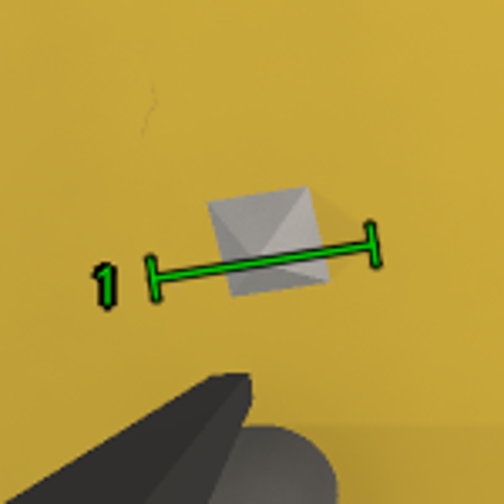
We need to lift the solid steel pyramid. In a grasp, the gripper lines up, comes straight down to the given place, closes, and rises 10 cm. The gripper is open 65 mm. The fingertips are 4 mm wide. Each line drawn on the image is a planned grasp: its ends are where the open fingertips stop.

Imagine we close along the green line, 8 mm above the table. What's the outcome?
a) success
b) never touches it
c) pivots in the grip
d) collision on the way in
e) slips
e
